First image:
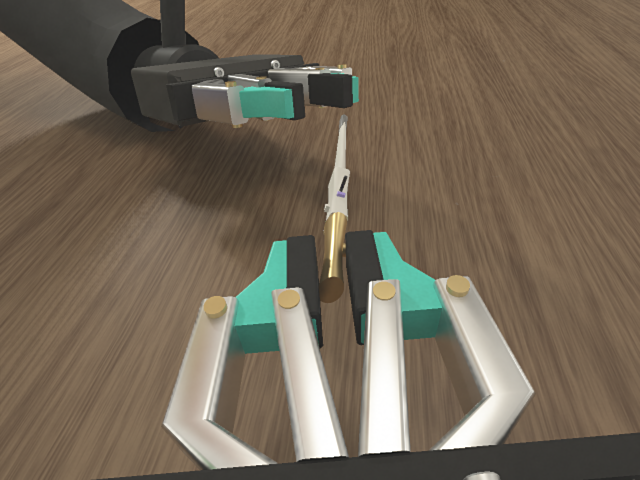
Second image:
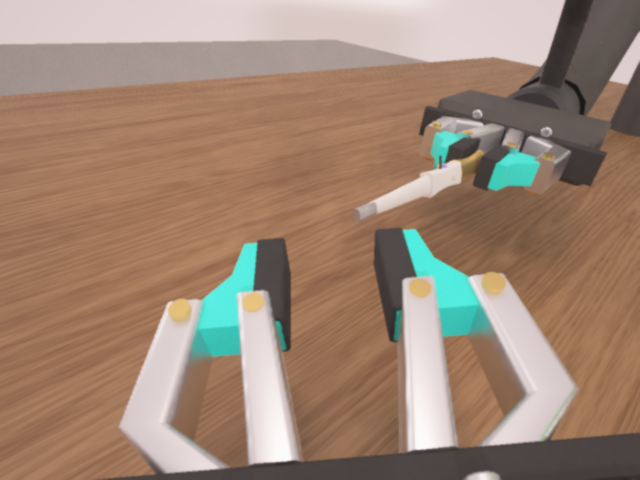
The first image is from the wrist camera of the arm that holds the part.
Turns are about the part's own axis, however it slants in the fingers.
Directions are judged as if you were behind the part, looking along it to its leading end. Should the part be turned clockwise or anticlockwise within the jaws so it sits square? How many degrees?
18° anticlockwise
